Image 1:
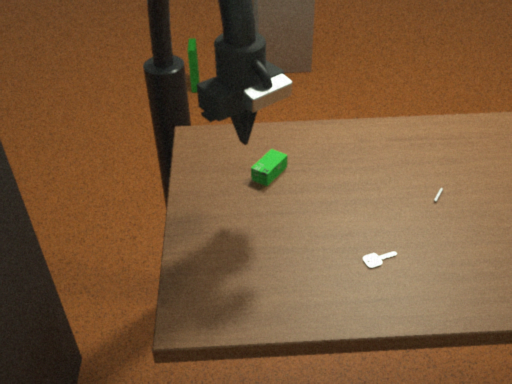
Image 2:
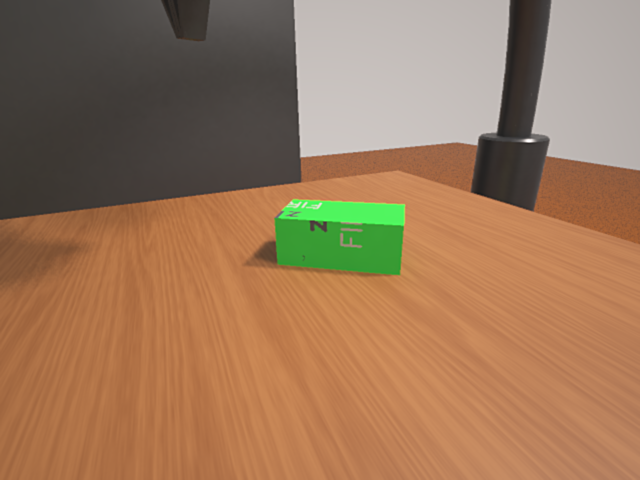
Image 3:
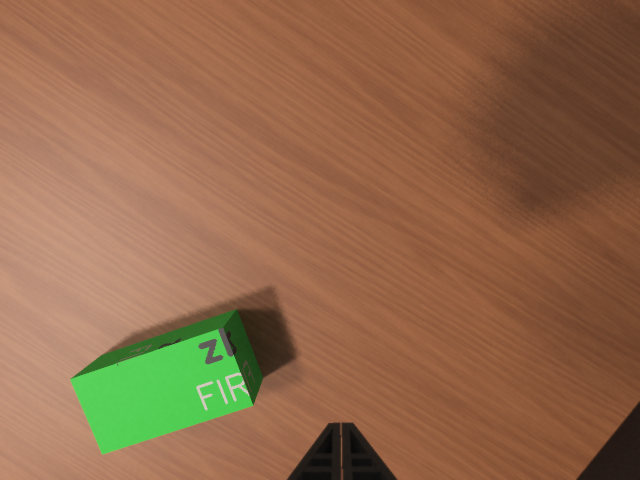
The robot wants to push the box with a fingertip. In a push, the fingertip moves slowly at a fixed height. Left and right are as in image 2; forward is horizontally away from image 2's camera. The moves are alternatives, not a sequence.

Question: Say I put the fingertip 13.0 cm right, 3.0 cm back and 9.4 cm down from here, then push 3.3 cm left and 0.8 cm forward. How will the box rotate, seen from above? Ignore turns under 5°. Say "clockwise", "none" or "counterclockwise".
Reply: none

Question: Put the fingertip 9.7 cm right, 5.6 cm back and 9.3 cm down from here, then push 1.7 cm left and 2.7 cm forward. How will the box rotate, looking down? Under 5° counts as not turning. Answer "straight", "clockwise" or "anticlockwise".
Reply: anticlockwise

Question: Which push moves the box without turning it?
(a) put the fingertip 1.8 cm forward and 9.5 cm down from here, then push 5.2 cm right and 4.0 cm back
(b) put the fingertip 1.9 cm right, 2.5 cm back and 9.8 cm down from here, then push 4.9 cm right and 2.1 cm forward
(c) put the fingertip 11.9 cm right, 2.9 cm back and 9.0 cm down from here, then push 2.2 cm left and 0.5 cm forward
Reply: (c)
